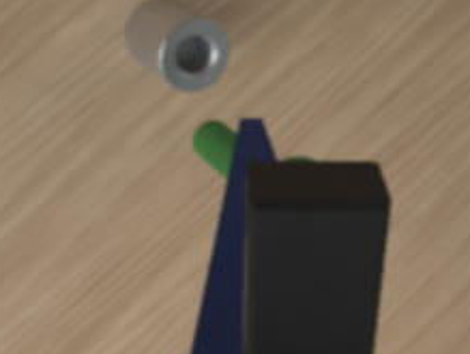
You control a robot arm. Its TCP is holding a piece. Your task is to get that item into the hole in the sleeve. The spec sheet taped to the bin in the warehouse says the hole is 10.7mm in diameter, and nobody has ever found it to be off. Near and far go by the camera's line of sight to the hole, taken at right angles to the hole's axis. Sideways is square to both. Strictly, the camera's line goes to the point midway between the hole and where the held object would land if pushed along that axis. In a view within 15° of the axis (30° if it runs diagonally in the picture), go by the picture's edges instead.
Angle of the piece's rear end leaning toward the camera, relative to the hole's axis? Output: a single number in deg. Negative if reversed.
3.6
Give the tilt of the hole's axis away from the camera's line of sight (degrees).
31.4°
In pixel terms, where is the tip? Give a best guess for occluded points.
(211, 139)
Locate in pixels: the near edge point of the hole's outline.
(182, 45)
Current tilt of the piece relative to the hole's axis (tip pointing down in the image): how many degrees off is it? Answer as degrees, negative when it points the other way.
0.3
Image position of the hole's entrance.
(196, 56)
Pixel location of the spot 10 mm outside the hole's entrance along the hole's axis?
(212, 67)
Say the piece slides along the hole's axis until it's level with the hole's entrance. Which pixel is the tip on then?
(177, 111)
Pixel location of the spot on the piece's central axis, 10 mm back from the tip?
(227, 152)
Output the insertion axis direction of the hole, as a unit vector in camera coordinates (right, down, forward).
[-0.47, -0.37, 0.80]
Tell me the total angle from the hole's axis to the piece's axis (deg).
3.6°
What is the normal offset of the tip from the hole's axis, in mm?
16 mm
